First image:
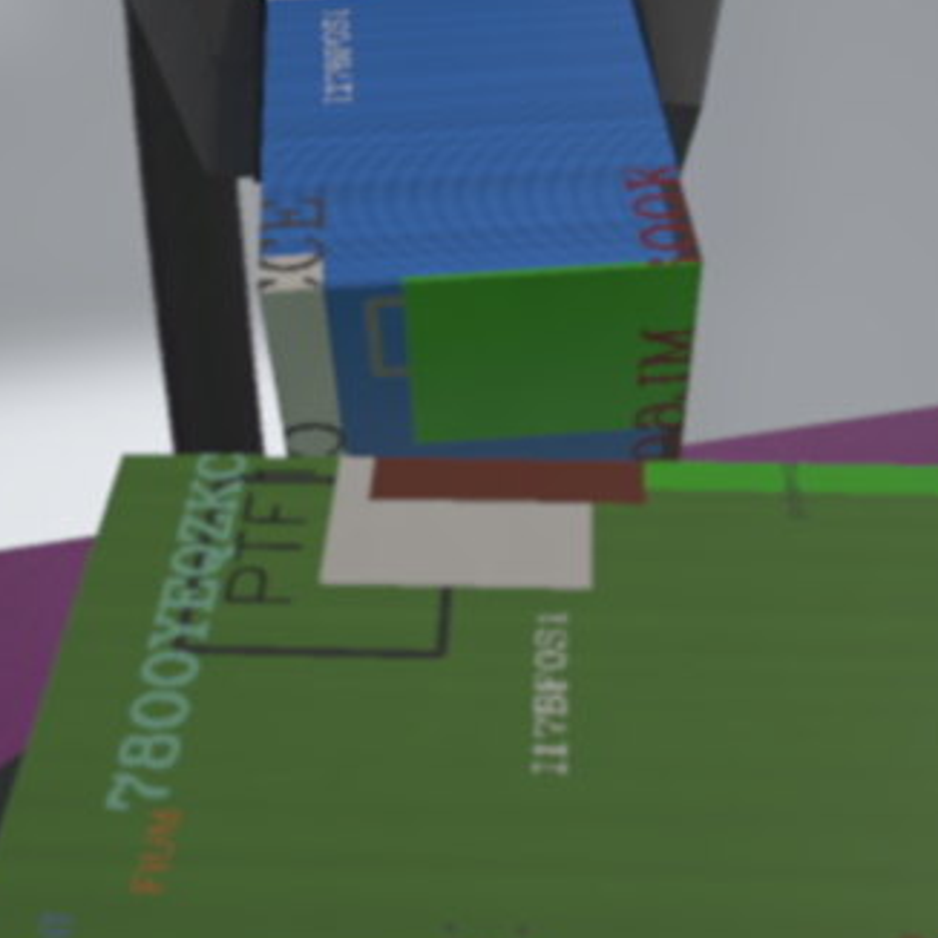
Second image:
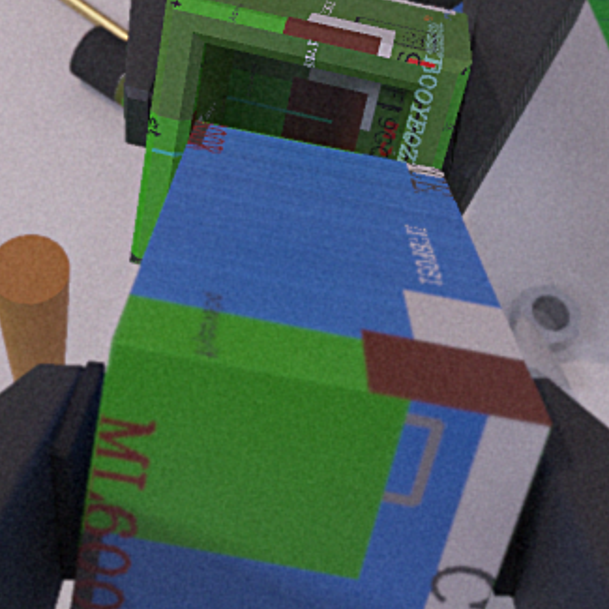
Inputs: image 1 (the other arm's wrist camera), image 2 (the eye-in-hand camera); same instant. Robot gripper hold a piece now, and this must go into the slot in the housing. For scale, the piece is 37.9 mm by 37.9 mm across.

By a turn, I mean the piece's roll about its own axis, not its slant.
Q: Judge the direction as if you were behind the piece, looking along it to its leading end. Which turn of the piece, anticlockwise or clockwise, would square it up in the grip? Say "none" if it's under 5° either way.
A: Anticlockwise
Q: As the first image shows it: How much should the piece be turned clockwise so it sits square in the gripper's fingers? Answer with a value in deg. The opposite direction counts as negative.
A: 11
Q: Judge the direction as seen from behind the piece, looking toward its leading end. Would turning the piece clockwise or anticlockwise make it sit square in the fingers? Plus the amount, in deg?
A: Anticlockwise, 11°
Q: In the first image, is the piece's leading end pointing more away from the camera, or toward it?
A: Toward
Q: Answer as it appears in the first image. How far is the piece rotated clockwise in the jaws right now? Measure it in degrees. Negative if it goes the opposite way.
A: -11
